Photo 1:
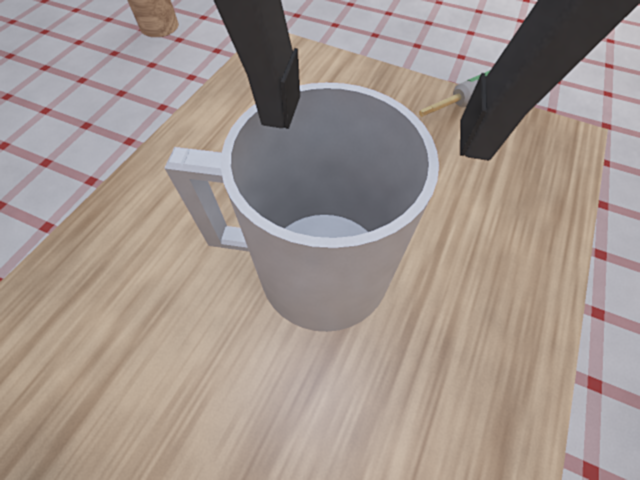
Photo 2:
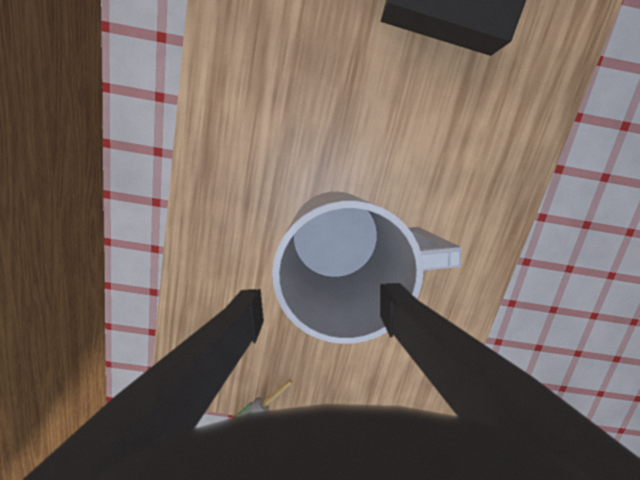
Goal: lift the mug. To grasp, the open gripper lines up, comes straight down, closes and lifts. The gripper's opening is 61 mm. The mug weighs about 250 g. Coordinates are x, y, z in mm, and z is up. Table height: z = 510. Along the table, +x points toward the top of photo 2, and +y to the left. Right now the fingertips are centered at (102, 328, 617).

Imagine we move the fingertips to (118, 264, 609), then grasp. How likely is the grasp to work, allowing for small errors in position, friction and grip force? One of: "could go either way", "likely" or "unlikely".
could go either way

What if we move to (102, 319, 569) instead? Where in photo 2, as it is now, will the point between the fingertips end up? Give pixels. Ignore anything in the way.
(332, 271)

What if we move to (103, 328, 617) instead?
(321, 300)

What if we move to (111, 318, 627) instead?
(342, 294)

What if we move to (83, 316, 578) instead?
(336, 301)
